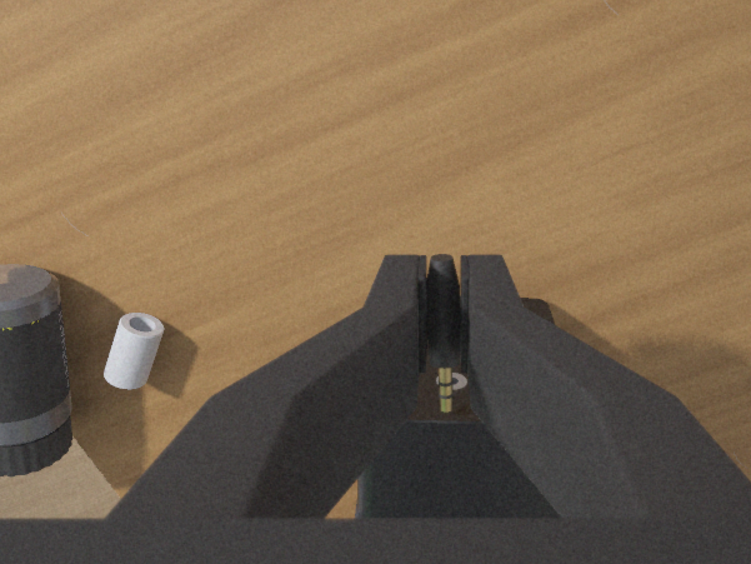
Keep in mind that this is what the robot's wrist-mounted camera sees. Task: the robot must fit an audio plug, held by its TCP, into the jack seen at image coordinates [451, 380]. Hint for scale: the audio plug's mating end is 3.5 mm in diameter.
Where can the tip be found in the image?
(446, 410)
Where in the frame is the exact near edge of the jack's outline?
(451, 384)
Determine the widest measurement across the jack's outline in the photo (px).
13 px
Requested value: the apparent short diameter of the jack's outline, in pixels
7 px
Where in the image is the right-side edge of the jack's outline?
(458, 381)
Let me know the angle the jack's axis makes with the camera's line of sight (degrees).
57 degrees
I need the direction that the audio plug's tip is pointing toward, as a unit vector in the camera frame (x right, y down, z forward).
[0.03, 0.94, 0.34]
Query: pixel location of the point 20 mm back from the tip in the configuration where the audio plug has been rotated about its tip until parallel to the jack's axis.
(450, 341)
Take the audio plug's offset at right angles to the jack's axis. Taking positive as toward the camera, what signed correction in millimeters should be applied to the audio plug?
-17.4 mm
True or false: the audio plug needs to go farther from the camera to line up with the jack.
True
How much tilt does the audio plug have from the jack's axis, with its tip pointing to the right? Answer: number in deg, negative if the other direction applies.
4
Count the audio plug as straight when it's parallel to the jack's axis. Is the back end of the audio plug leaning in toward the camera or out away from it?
away
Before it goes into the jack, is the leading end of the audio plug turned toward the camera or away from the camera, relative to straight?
toward
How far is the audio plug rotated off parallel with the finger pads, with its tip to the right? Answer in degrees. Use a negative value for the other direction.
2
